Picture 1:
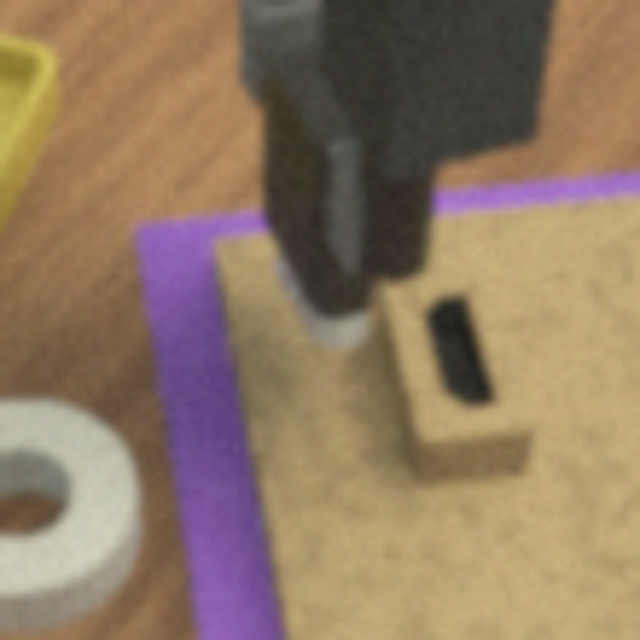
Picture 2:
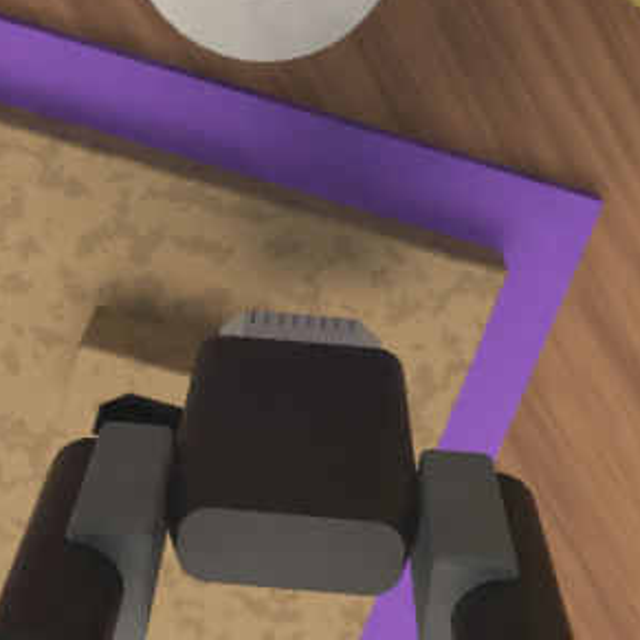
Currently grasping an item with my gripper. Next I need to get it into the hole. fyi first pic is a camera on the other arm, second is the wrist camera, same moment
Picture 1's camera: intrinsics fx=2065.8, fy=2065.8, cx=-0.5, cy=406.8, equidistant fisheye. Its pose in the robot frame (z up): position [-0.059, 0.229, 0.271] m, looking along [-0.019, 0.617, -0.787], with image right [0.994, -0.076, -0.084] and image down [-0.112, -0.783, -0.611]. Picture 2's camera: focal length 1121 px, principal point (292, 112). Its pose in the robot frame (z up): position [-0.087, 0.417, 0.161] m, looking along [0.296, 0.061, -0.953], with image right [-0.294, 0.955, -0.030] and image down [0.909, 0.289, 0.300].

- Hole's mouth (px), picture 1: (457, 350)
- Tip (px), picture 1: (315, 299)
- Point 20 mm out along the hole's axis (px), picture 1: (469, 264)
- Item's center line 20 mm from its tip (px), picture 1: (319, 212)
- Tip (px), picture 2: (300, 337)
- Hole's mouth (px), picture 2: (175, 431)
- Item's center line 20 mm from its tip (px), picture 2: (296, 420)
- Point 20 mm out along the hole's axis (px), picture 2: (154, 523)
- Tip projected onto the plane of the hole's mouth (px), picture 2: (300, 333)
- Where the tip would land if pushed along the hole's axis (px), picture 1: (315, 304)

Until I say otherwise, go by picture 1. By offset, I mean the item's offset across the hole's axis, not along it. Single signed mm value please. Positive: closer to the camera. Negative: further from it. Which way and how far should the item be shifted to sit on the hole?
6.5

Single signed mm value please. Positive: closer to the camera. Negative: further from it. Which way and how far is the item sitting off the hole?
-6.5

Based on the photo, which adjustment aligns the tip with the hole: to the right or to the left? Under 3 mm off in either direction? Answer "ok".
Right

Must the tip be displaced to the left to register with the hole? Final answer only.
No

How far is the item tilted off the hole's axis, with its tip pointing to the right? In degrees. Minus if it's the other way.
0

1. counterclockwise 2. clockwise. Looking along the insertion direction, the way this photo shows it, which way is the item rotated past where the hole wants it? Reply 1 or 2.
1

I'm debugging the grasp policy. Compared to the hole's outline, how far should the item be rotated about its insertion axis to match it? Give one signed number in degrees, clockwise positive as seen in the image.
13°

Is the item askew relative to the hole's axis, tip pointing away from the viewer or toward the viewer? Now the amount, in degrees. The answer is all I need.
0°

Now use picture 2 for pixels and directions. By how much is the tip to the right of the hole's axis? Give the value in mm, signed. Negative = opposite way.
15.3

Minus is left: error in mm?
15.3 mm

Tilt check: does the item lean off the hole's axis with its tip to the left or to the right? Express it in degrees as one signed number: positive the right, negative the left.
0
